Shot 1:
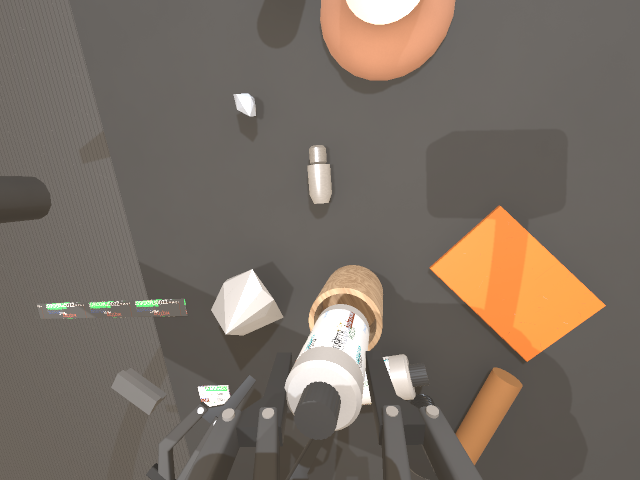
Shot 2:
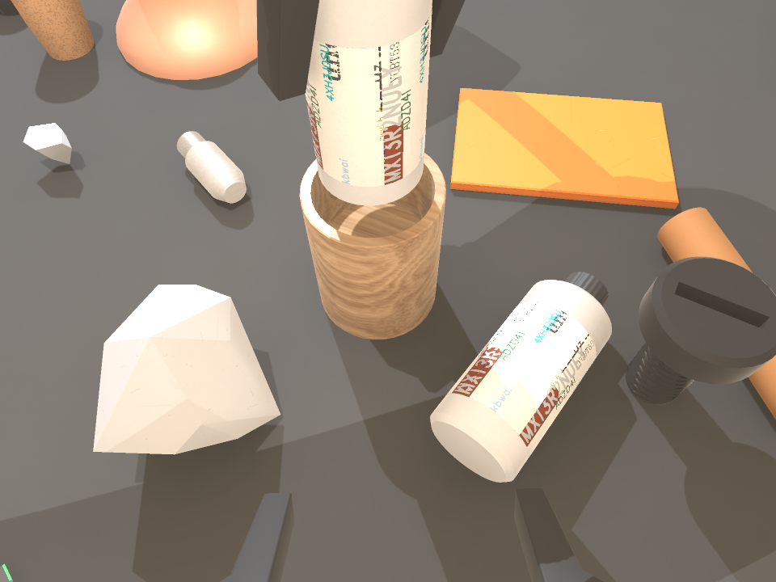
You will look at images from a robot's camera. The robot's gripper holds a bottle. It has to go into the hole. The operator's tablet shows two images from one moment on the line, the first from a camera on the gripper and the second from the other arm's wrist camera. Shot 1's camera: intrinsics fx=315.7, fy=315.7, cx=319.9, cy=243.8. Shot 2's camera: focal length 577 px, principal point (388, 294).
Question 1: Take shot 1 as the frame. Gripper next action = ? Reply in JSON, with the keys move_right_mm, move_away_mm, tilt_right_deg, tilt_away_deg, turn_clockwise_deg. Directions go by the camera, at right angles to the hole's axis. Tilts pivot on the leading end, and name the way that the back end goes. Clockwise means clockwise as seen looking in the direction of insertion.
{"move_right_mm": 0.1, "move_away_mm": 0.5, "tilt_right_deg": 0, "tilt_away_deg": 0, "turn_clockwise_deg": 0}
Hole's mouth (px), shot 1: (344, 323)
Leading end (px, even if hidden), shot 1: (342, 328)
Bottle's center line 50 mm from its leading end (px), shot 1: (328, 374)
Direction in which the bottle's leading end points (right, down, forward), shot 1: [0.20, -0.17, 0.96]
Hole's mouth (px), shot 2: (372, 188)
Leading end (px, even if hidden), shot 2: (370, 169)
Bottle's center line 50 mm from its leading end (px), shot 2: (362, 20)
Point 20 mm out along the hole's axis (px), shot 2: (370, 141)
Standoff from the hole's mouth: 0.79 cm
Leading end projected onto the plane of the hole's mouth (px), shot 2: (371, 187)
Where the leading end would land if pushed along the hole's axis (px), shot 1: (344, 322)
